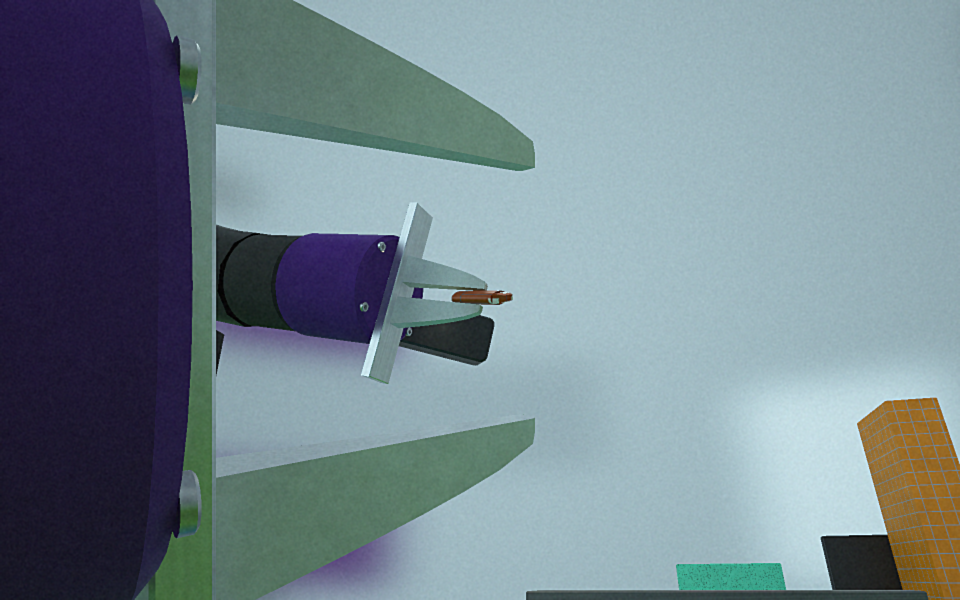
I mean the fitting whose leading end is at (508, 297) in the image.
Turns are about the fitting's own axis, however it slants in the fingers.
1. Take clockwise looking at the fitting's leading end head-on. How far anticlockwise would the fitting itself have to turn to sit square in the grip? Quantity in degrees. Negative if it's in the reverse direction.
-27
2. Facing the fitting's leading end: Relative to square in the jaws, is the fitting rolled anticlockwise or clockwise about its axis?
anticlockwise
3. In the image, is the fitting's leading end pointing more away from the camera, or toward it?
toward
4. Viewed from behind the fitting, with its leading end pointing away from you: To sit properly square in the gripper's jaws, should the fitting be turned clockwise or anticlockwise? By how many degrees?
27° anticlockwise
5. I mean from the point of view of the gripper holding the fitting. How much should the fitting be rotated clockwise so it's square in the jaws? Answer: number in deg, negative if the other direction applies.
-27
